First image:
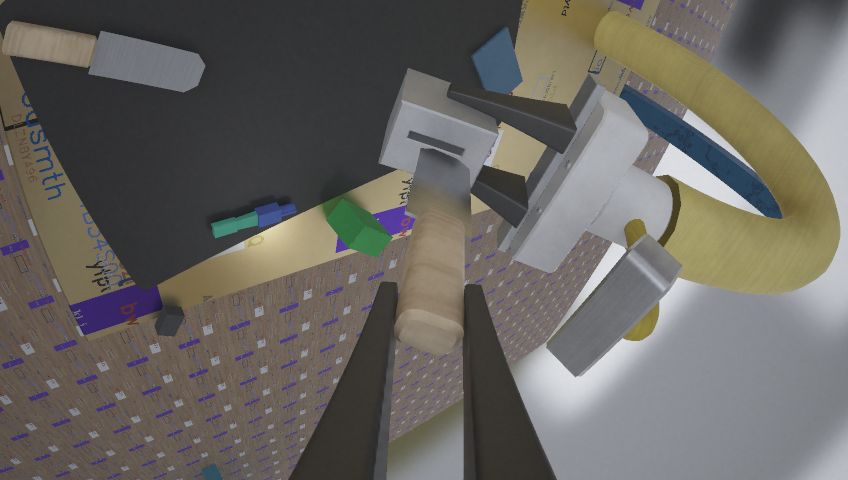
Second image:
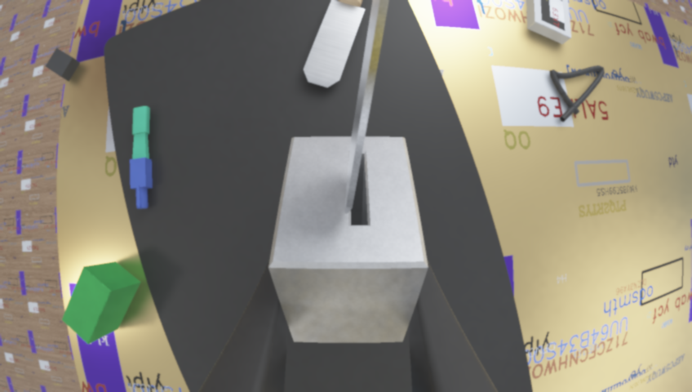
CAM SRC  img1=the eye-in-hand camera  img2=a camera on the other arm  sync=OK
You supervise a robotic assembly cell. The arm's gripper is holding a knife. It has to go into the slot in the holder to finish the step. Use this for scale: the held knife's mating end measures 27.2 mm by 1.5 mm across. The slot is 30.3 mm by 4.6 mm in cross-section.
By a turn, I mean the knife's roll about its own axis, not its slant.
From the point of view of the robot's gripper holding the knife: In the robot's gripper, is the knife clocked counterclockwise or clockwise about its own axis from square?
clockwise
